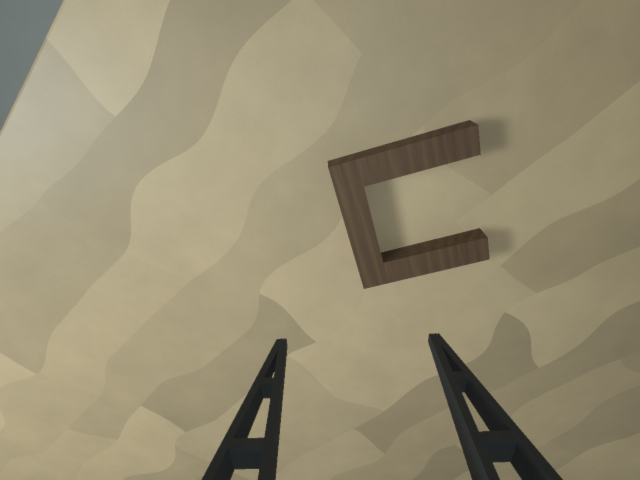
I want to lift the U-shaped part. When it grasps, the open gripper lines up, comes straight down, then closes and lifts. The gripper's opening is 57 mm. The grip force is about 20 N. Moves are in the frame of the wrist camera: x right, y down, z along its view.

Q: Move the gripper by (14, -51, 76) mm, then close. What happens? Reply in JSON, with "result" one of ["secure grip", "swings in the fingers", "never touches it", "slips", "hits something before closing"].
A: {"result": "secure grip"}

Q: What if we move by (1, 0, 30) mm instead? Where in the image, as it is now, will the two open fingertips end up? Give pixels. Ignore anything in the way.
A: (293, 325) and (411, 320)

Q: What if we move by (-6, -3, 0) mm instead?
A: (271, 335) and (412, 330)

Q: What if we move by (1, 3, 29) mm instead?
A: (295, 331) and (413, 327)

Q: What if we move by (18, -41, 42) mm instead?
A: (329, 241) and (439, 237)
